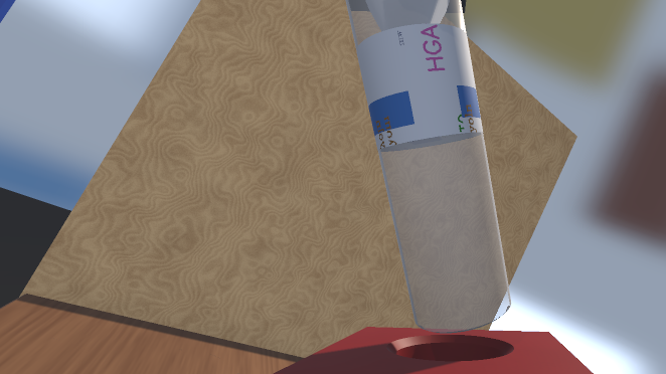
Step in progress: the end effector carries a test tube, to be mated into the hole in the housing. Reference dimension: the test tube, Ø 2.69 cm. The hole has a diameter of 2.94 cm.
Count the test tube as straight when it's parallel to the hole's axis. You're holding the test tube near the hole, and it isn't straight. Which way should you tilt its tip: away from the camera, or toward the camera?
toward

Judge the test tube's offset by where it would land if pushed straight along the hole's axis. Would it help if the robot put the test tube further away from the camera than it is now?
No

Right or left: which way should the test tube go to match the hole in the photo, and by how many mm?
Left, 3 mm

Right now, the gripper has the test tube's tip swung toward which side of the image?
Right

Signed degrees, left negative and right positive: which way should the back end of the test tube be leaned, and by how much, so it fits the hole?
+12°
